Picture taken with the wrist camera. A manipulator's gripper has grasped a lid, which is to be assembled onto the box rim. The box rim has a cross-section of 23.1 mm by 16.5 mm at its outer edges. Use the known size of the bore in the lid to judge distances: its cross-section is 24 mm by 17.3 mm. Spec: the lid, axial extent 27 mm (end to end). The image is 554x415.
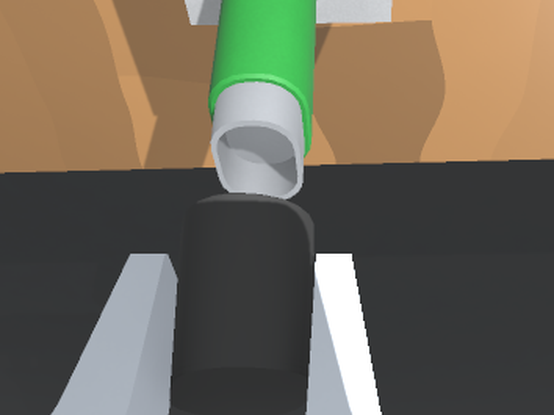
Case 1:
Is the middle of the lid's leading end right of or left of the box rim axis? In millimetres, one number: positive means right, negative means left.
-1.2
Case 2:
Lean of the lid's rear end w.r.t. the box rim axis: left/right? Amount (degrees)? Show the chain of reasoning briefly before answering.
Leading end at [245, 236]
20 mm back along its center line: [242, 352]
If it were straight, that would be at [235, 347]
The difference has a component of 7.0 px right
At about 6.72 px/mm, that's 7.0 / 6.72 = 1.0 mm
Its rear end leans asin(1.0 / 20) = 3° that way, so its leading end points left
Answer: Right, 3°
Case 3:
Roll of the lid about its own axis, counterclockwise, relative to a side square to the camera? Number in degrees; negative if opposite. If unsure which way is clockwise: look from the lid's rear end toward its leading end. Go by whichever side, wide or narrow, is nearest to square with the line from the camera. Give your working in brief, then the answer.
Across its leading end, its midline runs from [181, 230] to [306, 243]
Square to the camera, that would run from [181, 234] to [307, 239]
So it's rolled about 7° clockwise
Answer: -7
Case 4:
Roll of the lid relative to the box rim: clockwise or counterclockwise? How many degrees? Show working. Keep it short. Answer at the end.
Across its leading end, its midline runs from [181, 230] to [306, 243]
Matched to the box rim, that would run from [183, 239] to [307, 234]
So it's rolled about 17° clockwise
Answer: Clockwise, 17°
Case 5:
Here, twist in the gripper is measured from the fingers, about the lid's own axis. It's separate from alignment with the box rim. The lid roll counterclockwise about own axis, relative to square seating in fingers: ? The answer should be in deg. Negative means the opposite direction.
-17
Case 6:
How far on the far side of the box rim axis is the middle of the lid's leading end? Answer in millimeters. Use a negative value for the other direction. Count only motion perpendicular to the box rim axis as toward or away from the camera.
-9.1
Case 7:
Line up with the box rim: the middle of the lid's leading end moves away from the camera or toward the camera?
Away
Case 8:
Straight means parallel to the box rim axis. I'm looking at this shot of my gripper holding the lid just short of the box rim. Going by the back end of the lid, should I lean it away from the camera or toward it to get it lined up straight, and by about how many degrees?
Toward the camera, 6°
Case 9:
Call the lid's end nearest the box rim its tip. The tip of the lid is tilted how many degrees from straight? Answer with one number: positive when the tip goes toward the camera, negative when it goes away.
+6°
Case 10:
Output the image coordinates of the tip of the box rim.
[258, 164]
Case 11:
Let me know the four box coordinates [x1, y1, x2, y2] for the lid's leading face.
[180, 191, 313, 273]
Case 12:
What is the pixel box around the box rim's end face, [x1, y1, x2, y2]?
[210, 120, 302, 202]
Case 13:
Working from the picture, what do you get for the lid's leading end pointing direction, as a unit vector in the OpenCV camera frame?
[-0.03, -0.92, 0.38]
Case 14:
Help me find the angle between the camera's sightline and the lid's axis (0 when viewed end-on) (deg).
61°
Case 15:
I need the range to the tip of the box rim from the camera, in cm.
13.6 cm
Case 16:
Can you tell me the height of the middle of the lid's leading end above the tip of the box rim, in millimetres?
23.3 mm
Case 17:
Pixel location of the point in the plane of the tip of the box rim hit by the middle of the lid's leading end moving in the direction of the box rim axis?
[254, 130]
